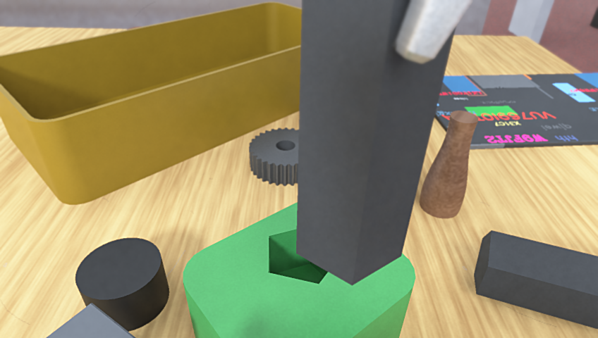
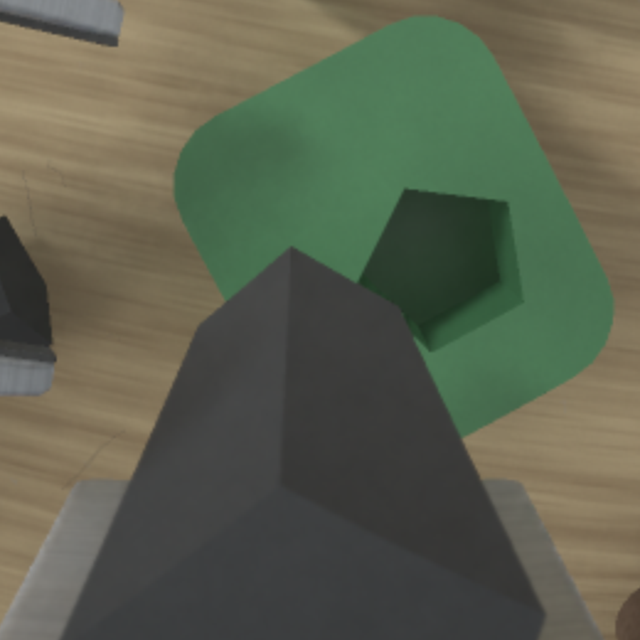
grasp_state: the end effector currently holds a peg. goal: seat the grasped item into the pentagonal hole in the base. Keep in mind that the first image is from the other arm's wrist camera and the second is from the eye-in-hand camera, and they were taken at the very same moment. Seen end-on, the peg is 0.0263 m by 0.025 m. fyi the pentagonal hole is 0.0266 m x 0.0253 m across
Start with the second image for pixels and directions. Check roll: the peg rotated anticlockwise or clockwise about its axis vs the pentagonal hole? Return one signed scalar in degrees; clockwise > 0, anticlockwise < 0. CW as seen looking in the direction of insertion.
22.1

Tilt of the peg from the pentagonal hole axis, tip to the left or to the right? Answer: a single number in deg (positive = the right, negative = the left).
0.0

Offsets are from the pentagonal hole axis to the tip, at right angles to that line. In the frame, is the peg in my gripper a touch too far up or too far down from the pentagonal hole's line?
down

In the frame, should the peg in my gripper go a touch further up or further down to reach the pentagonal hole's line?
up
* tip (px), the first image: [347, 242]
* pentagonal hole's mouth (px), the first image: [302, 252]
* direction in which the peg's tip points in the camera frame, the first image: [-0.02, 0.82, 0.57]
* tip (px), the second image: [301, 348]
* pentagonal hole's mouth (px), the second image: [445, 266]
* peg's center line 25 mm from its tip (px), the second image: [302, 400]
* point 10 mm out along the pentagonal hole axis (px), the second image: [454, 277]
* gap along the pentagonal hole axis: 25.9 mm
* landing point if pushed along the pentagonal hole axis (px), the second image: [301, 309]
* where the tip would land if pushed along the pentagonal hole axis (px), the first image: [339, 305]

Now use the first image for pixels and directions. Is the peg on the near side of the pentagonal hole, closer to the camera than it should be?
Yes
